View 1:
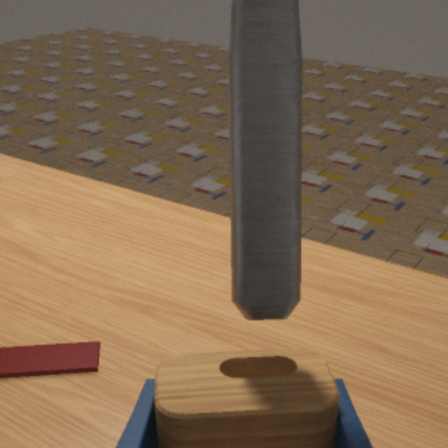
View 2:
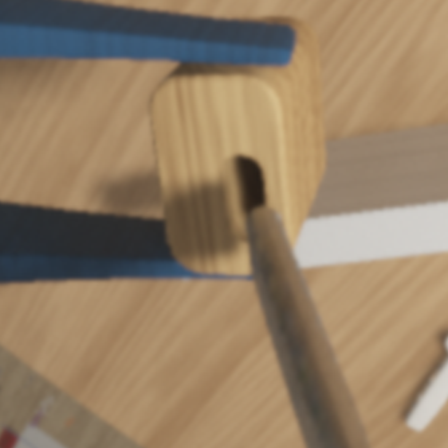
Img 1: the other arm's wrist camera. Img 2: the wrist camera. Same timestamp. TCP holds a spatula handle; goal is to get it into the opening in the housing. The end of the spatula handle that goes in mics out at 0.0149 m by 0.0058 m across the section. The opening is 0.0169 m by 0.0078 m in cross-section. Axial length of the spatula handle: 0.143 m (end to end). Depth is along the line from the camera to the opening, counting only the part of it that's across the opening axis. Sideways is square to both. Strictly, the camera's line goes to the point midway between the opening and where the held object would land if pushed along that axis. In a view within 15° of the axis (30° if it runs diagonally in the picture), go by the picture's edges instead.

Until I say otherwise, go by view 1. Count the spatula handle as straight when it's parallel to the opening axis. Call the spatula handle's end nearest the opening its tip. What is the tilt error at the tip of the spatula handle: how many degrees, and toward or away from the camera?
22° toward the camera

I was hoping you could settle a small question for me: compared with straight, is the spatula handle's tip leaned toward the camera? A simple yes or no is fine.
Yes

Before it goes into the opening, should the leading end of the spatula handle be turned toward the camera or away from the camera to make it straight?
away

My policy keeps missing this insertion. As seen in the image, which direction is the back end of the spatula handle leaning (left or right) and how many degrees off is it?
Left, 2 degrees

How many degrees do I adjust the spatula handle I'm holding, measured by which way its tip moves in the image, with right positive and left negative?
-2°

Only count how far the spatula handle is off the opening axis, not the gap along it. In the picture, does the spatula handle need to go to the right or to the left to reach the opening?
It needs to go to the left.

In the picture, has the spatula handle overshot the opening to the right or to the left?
It has overshot to the right.

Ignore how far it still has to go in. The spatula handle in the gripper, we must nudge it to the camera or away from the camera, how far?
To the camera, 5.1 mm.
